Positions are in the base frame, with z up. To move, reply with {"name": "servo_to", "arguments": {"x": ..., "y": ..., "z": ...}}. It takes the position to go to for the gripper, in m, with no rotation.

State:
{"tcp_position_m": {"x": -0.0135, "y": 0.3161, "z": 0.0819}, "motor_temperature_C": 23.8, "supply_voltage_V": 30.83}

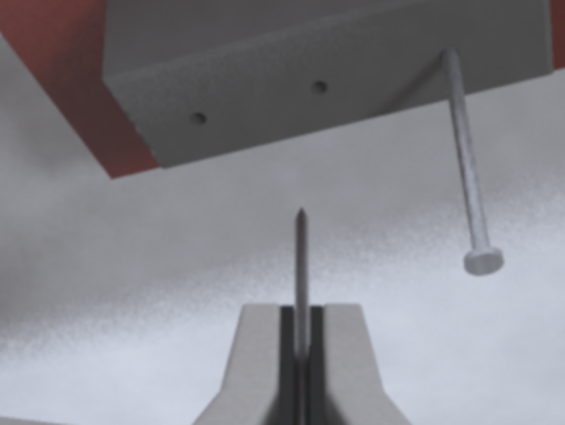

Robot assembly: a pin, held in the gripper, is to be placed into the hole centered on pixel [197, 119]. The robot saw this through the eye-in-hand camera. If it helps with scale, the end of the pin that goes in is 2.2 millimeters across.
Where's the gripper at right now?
{"x": -0.0135, "y": 0.3161, "z": 0.0819}

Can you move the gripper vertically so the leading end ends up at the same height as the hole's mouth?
{"name": "servo_to", "arguments": {"x": -0.0135, "y": 0.3161, "z": 0.0794}}
